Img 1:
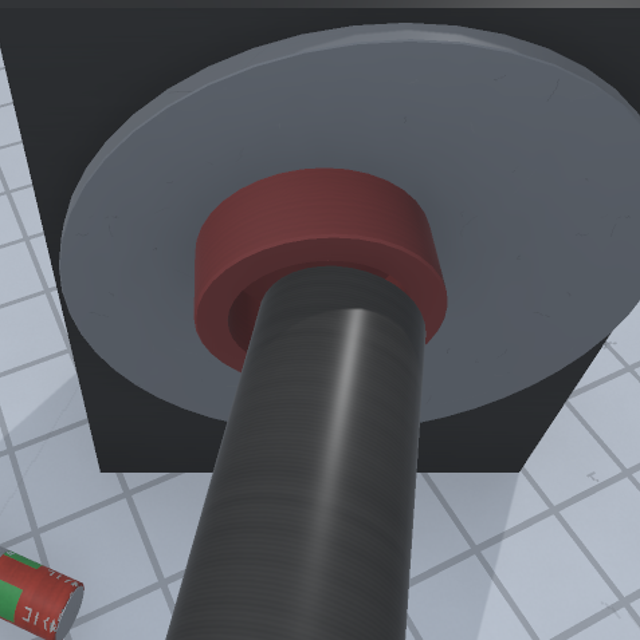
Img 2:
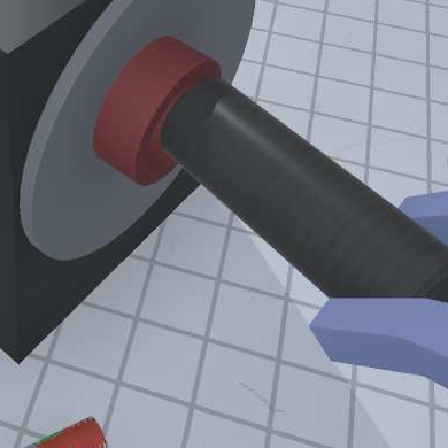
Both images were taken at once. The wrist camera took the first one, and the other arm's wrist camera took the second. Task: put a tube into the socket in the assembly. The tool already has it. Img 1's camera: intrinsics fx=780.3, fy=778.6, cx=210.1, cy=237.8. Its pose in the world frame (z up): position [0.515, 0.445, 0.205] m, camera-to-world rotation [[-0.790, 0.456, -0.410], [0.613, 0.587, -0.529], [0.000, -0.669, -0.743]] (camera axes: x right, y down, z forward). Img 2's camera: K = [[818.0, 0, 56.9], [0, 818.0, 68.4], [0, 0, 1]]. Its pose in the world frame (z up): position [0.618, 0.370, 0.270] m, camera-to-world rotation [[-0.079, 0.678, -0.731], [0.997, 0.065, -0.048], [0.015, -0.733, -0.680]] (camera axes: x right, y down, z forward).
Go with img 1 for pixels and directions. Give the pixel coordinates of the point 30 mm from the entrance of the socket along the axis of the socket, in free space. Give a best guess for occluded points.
[339, 491]
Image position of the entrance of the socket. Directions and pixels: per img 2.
[179, 124]
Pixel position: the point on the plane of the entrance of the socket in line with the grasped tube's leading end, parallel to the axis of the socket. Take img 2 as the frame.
[186, 111]
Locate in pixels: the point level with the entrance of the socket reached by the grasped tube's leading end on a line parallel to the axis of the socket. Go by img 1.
[337, 308]
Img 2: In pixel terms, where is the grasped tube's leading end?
[196, 117]
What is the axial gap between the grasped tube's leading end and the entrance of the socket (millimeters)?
4 mm
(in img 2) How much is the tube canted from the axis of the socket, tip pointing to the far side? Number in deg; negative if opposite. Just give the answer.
+13.8
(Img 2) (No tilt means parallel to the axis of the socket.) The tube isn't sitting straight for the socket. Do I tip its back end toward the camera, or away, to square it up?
Away
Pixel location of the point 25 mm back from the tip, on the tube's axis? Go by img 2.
[259, 168]
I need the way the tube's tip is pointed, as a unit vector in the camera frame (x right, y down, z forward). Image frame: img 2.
[-0.55, -0.50, 0.67]
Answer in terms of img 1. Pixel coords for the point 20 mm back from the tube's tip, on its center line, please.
[322, 428]
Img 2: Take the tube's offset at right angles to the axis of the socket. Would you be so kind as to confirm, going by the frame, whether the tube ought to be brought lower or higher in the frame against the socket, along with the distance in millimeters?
Lower, 4 mm
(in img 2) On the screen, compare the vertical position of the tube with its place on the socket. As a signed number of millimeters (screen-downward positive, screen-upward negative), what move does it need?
+4 mm
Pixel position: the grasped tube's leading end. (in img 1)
[340, 326]
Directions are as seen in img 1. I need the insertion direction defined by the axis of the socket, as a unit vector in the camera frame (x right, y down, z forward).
[0.00, -0.74, 0.67]
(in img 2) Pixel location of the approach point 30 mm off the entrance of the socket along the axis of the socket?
[269, 179]
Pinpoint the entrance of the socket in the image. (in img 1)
[319, 320]
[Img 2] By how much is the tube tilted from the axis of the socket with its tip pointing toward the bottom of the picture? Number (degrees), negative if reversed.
-7.0
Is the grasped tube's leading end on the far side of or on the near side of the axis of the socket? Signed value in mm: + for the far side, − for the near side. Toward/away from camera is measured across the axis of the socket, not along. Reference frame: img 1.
-3
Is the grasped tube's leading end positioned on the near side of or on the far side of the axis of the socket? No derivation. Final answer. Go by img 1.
Near side
